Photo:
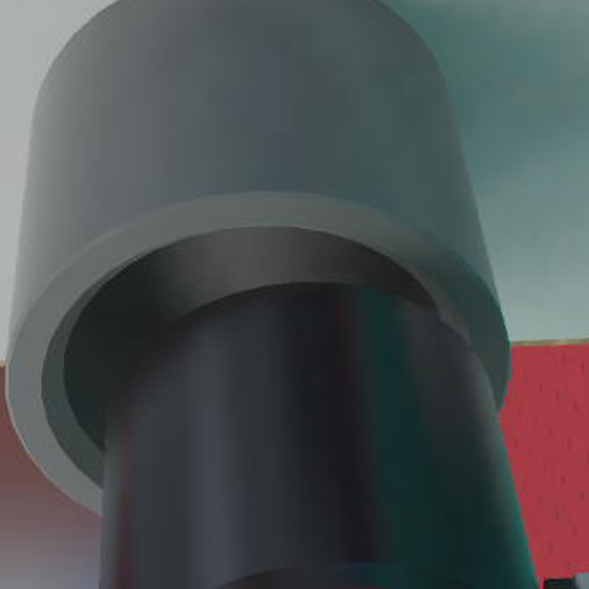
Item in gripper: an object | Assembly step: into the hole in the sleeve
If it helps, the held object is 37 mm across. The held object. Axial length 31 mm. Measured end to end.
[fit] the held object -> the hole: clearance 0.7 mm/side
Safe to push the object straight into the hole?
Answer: Not yet. Tilt the object's back end 2.1 degrees to the far side, pivoting on its leading end. Move the object 3.7 mm left. Then slide it straight in.
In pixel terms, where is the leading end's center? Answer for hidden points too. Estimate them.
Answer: (300, 430)
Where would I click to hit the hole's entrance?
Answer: (259, 387)
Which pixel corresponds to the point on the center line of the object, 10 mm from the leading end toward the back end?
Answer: (308, 515)
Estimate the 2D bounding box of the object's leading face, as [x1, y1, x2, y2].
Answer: [106, 282, 494, 562]
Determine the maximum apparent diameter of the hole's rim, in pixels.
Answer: 391 px
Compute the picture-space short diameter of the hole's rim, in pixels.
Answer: 274 px
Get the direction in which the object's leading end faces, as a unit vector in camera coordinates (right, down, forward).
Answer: [-0.05, -0.49, 0.87]
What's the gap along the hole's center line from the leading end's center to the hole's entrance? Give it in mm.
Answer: 5.5 mm
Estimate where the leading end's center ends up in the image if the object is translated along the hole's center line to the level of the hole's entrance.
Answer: (296, 385)
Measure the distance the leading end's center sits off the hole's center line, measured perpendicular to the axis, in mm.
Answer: 3.7 mm
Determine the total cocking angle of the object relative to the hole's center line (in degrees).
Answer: 2.2 degrees
